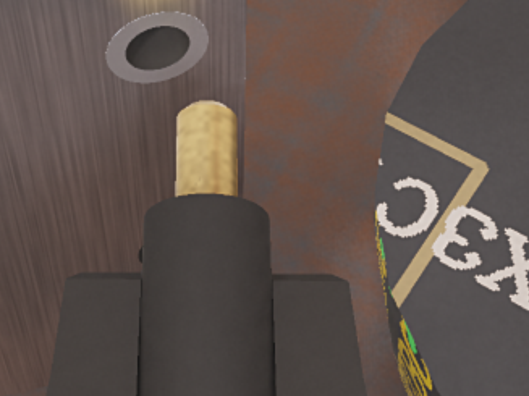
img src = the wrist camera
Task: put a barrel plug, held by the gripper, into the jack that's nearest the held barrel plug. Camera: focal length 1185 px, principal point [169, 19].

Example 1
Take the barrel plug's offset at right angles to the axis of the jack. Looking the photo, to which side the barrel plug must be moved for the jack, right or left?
Left

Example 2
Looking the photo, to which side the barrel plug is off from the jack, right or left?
Right

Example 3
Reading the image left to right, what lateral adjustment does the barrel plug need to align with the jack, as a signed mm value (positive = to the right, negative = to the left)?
-2.6 mm

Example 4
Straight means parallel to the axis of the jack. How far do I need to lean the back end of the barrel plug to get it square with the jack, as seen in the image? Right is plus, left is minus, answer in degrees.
16°

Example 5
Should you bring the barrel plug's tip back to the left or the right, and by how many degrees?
The left, 16°

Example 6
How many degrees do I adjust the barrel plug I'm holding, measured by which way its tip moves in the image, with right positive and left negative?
-16°

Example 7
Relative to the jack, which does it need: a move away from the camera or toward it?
toward

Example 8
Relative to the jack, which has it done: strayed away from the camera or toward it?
away

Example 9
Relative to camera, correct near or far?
Near

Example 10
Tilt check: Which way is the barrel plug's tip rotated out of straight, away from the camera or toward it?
The tip is rotated 5° toward the camera.

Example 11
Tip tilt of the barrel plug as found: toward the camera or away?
As found, the tip is tilted 5° toward the camera.

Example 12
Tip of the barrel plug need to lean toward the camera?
No
